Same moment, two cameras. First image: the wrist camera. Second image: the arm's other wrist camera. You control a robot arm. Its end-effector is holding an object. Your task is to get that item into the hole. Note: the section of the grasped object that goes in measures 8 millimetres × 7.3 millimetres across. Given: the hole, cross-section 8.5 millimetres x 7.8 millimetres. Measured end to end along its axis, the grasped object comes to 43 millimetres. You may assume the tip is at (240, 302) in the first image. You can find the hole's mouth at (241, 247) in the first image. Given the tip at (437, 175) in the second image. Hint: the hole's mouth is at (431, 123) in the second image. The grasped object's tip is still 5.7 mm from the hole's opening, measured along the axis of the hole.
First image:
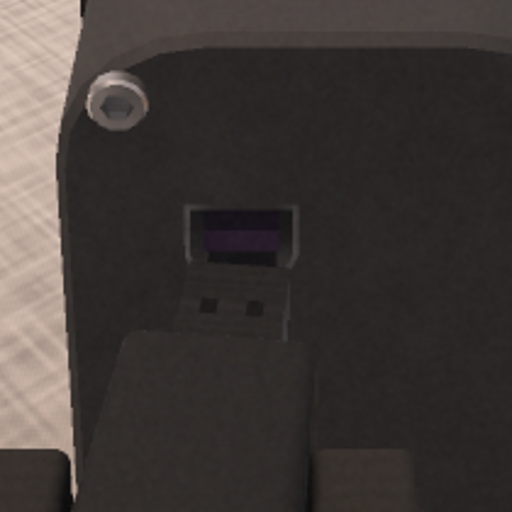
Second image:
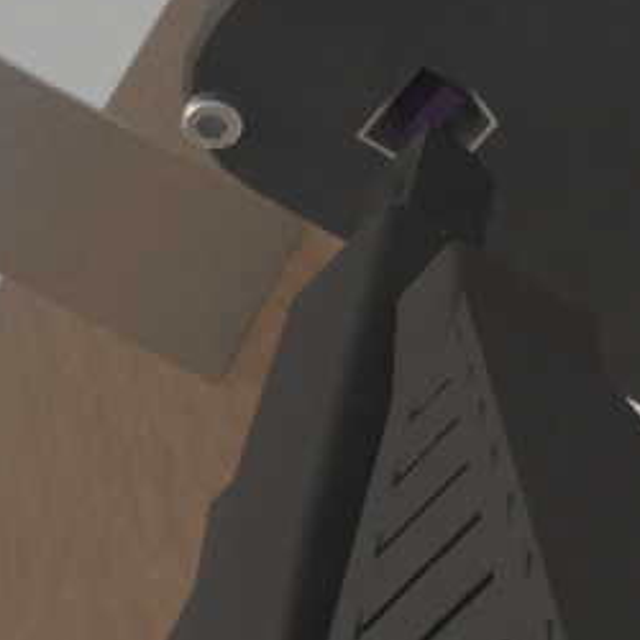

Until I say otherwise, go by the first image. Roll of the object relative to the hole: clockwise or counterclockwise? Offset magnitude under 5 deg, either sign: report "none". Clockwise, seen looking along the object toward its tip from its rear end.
none

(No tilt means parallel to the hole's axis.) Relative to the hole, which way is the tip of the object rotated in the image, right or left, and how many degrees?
Right, 6 degrees

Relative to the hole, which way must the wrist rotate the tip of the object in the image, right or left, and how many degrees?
Left, 6 degrees

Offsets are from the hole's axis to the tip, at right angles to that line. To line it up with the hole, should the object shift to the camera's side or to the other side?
the camera's side

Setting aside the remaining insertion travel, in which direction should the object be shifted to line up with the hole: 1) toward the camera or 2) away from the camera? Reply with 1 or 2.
1

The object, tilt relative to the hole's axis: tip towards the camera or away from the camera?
Away

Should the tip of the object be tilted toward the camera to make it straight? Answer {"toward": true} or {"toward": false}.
{"toward": true}
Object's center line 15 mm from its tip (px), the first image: (215, 434)
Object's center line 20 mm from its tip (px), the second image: (388, 389)
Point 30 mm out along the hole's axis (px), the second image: (421, 438)
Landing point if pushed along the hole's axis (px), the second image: (439, 127)
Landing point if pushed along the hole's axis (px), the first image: (241, 254)
